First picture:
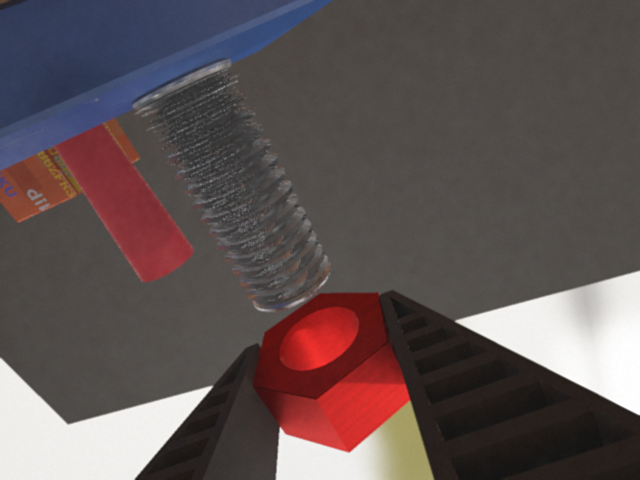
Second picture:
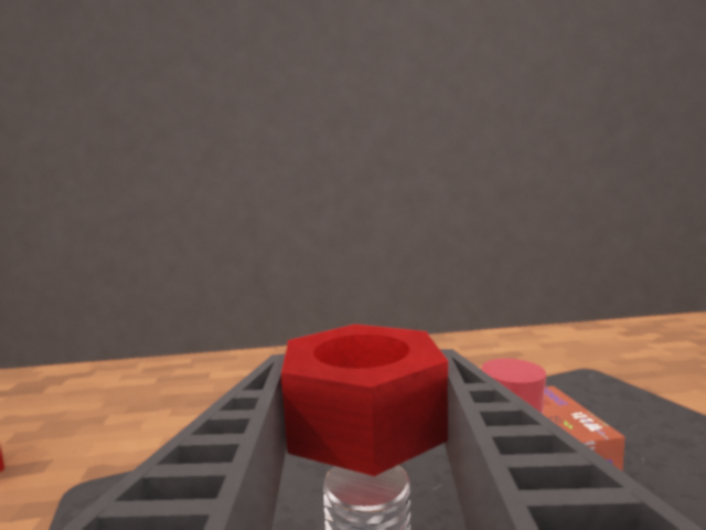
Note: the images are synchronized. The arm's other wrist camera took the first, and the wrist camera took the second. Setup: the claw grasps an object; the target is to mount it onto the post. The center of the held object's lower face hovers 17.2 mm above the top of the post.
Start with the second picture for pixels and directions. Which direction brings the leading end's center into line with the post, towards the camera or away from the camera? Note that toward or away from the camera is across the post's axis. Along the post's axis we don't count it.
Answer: Away
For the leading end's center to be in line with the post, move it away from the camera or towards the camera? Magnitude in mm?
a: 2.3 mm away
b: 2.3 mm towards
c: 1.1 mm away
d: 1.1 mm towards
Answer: a
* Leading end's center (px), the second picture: (364, 424)
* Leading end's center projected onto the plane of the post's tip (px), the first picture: (292, 288)
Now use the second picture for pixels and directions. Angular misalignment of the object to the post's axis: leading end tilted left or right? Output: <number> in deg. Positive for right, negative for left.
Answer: 0
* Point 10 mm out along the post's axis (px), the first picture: (307, 312)
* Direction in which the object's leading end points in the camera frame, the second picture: [0.04, 0.99, 0.16]
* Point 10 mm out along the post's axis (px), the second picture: (365, 444)
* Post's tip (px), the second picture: (366, 478)
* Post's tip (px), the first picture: (292, 284)
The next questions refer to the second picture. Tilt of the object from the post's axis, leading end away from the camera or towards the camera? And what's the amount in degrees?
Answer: 0°
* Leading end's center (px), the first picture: (318, 336)
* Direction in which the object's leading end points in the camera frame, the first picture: [-0.41, -0.82, -0.39]
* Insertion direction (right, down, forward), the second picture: [0.04, 0.99, 0.16]
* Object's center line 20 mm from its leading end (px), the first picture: (345, 384)
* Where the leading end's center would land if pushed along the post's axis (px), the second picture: (366, 484)
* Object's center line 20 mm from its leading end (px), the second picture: (361, 351)
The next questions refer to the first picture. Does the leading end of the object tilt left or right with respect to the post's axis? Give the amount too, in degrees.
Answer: 0°
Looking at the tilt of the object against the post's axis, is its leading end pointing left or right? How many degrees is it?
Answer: 0°
